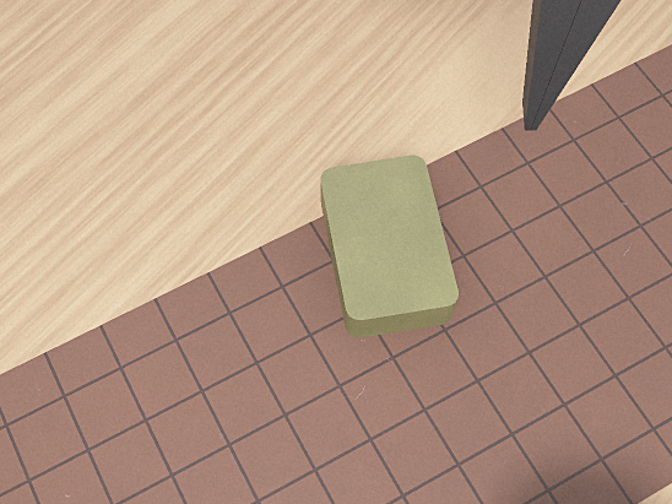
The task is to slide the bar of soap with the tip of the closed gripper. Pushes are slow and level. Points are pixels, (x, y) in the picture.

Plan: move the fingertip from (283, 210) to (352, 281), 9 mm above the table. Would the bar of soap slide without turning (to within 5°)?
No.
